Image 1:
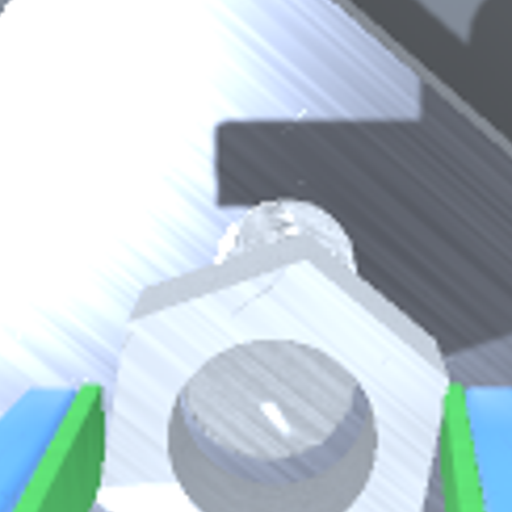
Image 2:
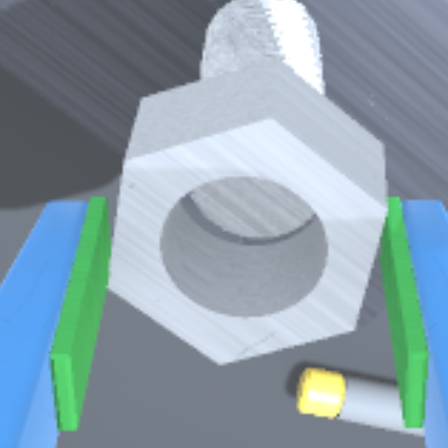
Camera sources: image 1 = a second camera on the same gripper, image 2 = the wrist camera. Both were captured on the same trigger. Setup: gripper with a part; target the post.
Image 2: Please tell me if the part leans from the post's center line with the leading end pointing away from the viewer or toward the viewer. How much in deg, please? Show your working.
If it were straight, the part would be seen about 26° from end-on
It's seen about 30° from end-on
Its rear end leans 30 - 26 = 4° away from the viewer, so its leading end points toward the viewer
=> 4 degrees toward

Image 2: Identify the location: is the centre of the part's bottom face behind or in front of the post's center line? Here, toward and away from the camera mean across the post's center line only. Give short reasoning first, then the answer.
Image 2: leading end at (251, 180), post at (258, 178)
Image 1: leading end at (275, 394), post at (267, 380)
Let g be the gap along the axis, d the offset away from image 2's camera, and s the offset to the right in image 2
s ≈ -1.0 mm
In image 2 it looks 0.3 mm out along the axis: 0.44 g + 0.9 d + 0.01 s = 0.3
In image 1 it looks 1.4 mm out along the axis: 0.32 g - 0.94 d + 0.13 s = 1.4
Solving: g = 2.4 mm, d = -0.8 mm
=> In front

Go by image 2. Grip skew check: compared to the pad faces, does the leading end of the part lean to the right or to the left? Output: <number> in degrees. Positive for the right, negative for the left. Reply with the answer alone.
2
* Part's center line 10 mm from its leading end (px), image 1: (273, 420)
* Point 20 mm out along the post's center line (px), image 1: (256, 445)
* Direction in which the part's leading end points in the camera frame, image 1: [-0.04, -0.25, 0.97]
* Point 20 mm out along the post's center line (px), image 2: (256, 250)
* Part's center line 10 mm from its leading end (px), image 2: (247, 219)
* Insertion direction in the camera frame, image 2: [-0.02, -0.52, 0.86]
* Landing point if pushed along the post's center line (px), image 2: (251, 173)
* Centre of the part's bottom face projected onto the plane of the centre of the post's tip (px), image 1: (276, 387)

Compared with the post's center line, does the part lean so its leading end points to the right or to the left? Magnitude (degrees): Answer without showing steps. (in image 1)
1 degree left
